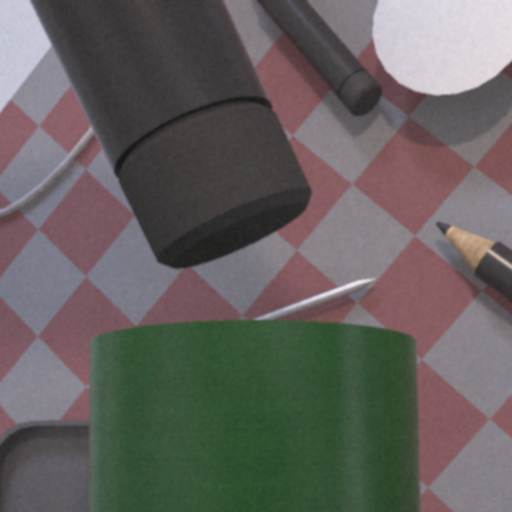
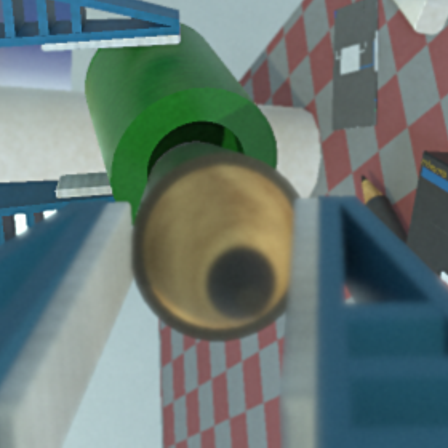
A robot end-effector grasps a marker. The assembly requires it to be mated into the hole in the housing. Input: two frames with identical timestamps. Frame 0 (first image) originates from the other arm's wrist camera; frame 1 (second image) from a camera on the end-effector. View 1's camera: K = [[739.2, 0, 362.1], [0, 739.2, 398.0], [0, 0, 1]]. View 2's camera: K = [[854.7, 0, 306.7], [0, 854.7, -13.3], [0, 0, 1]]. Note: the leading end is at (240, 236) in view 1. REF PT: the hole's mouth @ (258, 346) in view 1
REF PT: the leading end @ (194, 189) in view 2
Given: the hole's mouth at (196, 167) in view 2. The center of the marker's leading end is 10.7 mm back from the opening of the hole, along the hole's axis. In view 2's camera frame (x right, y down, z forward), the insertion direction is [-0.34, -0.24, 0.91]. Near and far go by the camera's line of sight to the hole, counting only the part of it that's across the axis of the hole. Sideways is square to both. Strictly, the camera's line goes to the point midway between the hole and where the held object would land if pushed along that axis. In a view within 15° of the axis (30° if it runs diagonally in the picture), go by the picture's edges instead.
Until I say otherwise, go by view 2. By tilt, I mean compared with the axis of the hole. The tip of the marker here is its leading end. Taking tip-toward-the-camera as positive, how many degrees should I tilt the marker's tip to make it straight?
25 degrees

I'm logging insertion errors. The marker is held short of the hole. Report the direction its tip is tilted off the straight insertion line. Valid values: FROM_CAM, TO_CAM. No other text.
FROM_CAM

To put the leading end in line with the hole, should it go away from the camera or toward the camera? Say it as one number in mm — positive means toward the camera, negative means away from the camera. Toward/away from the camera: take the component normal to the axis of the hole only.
-2.1

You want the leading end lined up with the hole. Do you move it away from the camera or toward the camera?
Away
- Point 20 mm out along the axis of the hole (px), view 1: (255, 155)
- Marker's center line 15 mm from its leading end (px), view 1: (172, 95)
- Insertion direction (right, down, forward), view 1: [0.02, 1.00, -0.06]
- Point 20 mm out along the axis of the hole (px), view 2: (222, 218)
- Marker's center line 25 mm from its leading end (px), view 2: (200, 201)
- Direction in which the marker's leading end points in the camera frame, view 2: [-0.16, 0.16, 0.97]
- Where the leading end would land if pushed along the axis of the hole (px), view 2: (182, 164)
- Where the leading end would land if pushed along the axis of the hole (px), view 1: (241, 343)

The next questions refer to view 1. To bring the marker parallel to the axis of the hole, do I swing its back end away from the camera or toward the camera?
Away

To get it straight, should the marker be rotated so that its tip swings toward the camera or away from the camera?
Toward the camera
